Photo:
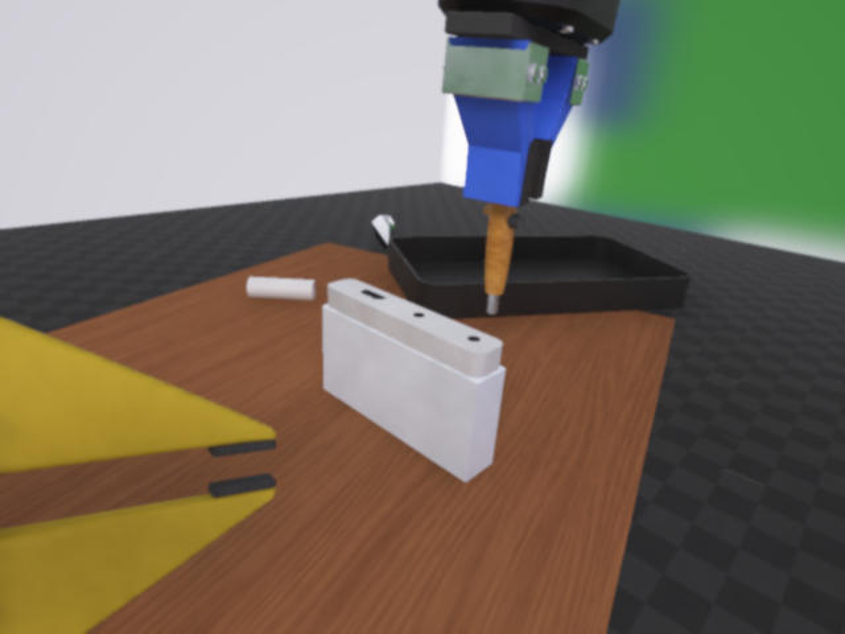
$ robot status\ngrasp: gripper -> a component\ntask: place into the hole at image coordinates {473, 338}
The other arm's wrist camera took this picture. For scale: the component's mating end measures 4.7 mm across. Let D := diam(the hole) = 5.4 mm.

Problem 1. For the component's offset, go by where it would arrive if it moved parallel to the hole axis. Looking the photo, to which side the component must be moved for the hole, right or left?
Left
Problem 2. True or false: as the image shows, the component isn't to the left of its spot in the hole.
True
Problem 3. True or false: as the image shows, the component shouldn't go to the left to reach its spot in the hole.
False
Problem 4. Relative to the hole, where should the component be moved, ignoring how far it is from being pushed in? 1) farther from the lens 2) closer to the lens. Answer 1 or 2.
2
